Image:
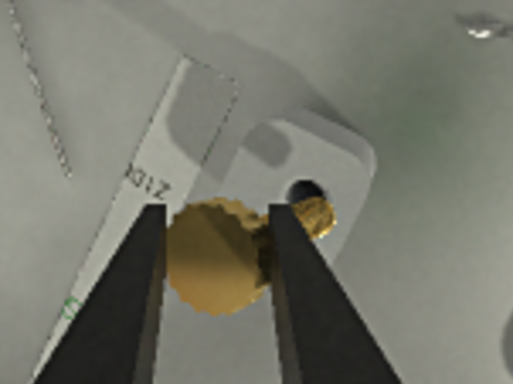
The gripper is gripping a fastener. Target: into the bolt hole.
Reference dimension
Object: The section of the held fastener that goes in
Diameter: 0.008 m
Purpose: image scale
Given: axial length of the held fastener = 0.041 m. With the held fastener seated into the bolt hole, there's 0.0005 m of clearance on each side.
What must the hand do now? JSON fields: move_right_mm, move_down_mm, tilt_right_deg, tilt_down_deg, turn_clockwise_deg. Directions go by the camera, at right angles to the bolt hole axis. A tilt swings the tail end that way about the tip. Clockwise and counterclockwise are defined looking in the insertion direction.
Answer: {"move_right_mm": -5.1, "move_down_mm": 0.4, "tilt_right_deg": 18, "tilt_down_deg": 2, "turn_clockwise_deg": 0}

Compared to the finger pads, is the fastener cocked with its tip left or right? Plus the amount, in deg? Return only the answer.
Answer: right, 32°
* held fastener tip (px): (318, 216)
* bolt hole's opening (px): (304, 200)
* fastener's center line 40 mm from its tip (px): (213, 257)
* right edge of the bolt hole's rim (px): (324, 201)
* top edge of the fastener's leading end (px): (319, 197)
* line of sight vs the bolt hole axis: 15°
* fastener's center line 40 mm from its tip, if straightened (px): (288, 273)
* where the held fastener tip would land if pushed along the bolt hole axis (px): (327, 199)
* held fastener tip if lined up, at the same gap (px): (294, 216)
